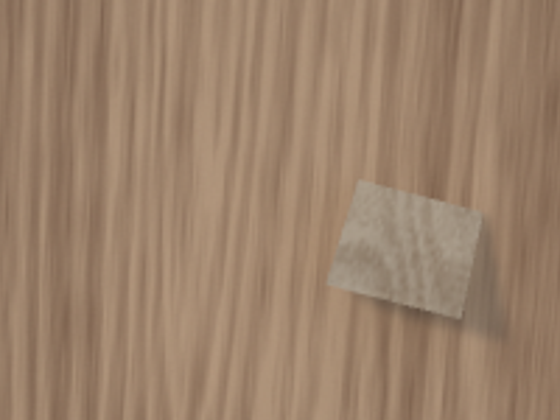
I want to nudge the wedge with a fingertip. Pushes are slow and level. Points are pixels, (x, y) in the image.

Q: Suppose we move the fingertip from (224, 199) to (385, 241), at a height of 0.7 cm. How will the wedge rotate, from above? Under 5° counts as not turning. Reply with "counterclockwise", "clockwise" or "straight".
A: clockwise
